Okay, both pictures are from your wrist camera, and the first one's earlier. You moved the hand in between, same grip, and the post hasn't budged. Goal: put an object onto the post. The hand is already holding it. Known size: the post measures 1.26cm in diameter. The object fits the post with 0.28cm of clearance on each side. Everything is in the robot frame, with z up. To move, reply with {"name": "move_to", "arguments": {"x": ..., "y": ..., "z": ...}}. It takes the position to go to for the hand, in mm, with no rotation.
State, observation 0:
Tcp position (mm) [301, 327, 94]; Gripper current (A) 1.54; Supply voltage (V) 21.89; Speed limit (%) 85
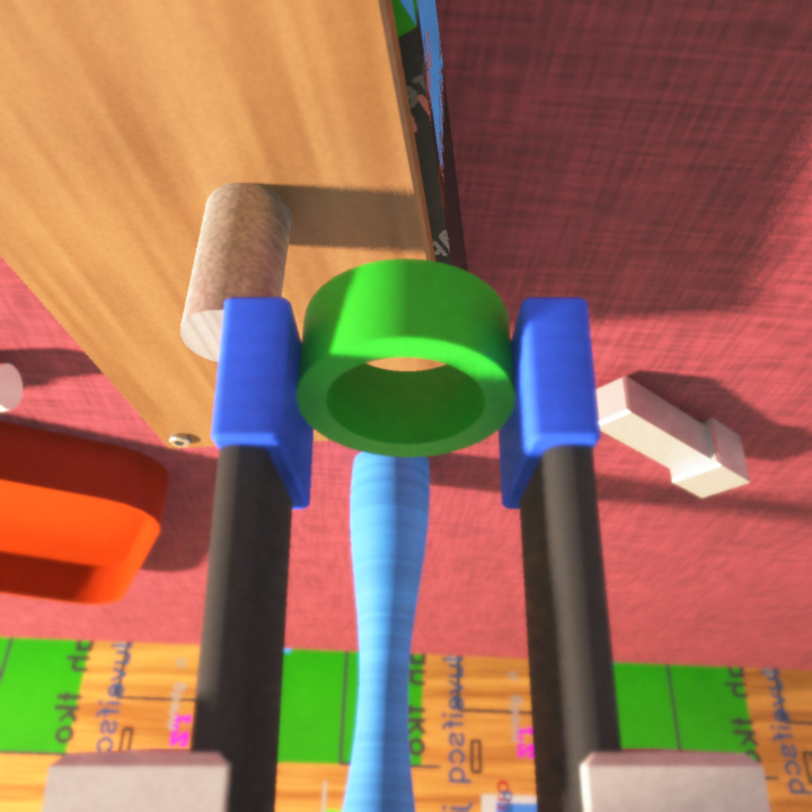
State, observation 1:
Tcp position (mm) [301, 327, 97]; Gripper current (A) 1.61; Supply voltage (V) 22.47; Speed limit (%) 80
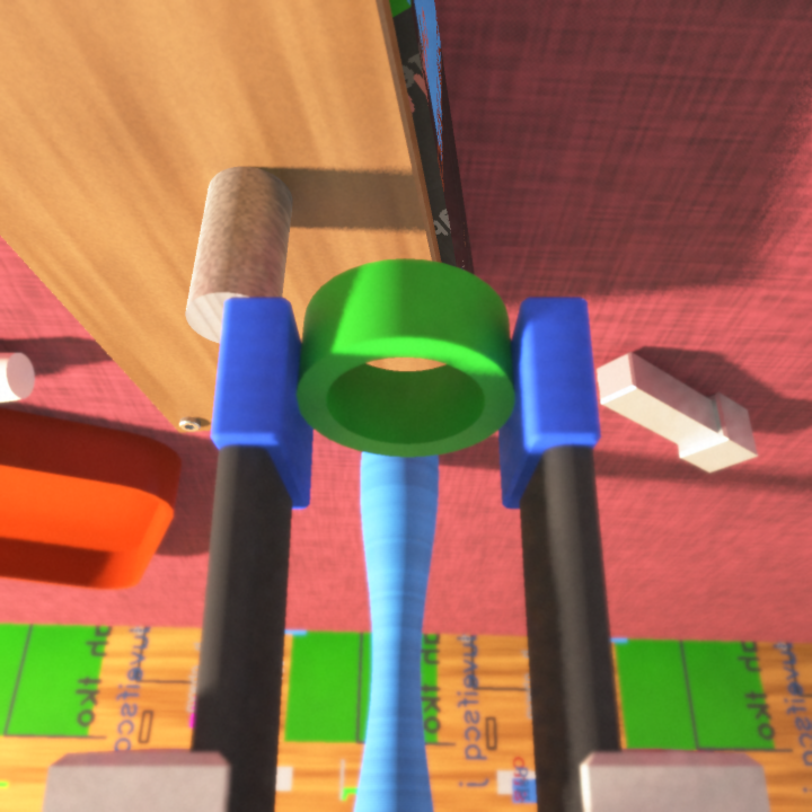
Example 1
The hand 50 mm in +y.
{"name": "move_to", "arguments": {"x": 301, "y": 377, "z": 97}}
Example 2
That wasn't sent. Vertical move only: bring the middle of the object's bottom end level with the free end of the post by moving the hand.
{"name": "move_to", "arguments": {"x": 301, "y": 327, "z": 90}}
